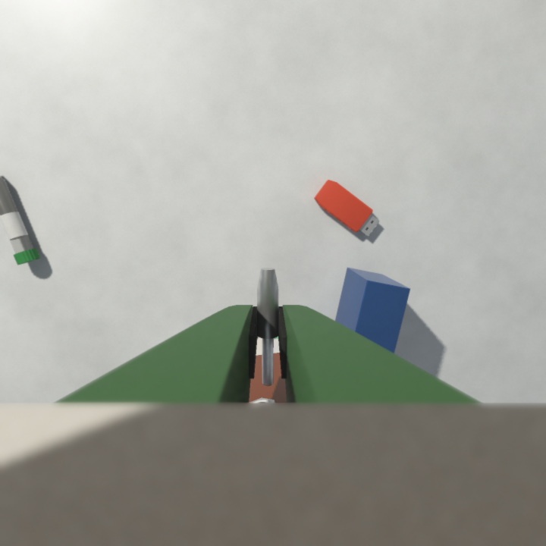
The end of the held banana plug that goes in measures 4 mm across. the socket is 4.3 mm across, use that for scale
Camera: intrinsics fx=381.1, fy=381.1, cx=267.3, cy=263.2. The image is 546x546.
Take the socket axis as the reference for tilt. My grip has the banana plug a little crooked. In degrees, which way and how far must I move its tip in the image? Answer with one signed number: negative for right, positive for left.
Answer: -7°
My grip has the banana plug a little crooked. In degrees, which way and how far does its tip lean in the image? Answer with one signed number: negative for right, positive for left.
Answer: 7°
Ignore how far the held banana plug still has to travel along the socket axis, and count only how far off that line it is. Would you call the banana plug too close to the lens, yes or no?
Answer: No
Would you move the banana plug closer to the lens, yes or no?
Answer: Yes
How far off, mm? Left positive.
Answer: -3.2 mm
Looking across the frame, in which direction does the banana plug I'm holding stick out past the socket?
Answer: To the right.
